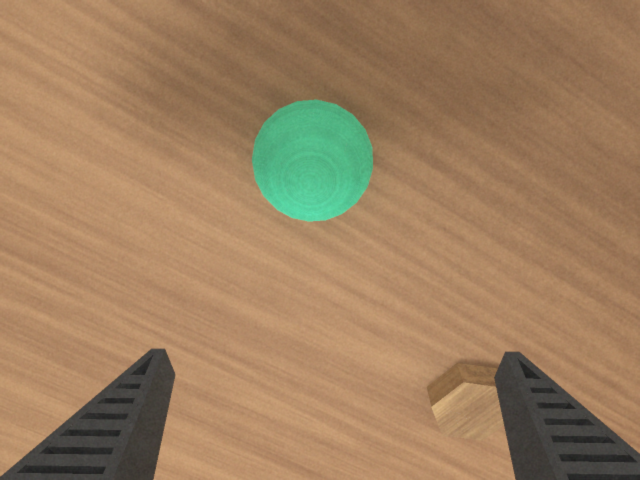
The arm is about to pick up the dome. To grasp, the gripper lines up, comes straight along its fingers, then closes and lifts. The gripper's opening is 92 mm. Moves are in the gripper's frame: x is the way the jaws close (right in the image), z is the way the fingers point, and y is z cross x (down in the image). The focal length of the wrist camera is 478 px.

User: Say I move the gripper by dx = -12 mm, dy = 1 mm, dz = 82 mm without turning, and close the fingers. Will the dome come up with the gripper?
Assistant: No.

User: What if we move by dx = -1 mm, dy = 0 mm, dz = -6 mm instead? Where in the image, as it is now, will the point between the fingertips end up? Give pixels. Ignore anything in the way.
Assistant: (330, 381)

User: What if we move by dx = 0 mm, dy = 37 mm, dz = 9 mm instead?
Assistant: (333, 399)

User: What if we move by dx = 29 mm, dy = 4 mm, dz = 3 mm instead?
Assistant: (432, 362)

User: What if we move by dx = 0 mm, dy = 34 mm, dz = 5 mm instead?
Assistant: (333, 407)
